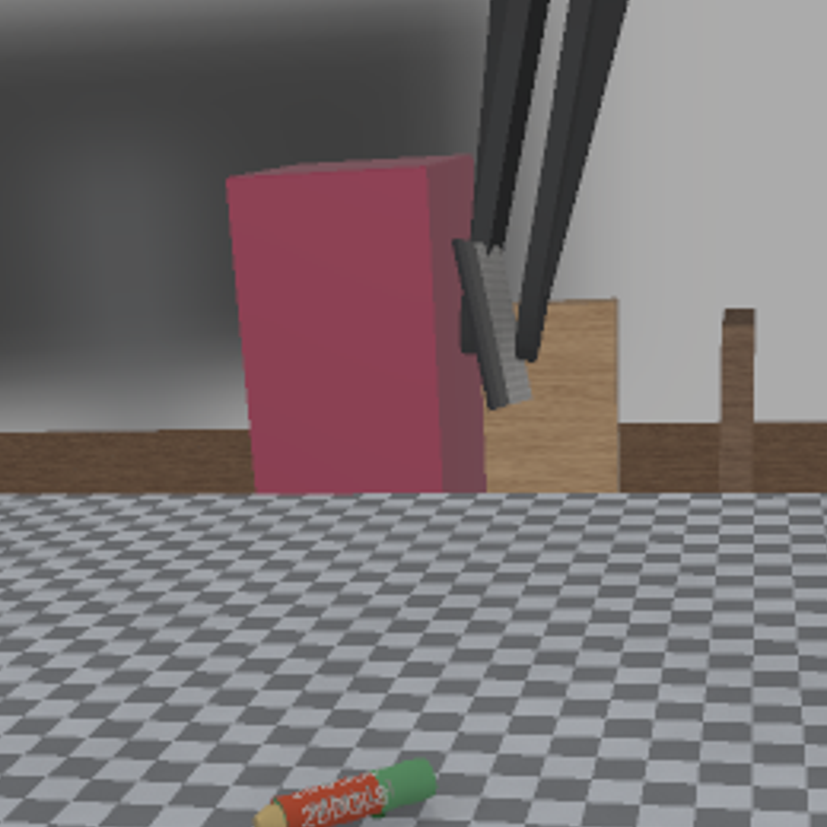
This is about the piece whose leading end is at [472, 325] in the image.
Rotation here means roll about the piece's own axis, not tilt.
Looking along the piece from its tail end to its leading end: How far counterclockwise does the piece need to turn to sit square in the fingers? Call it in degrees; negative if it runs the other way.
20.2

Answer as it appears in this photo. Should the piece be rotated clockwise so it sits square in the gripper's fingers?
Yes
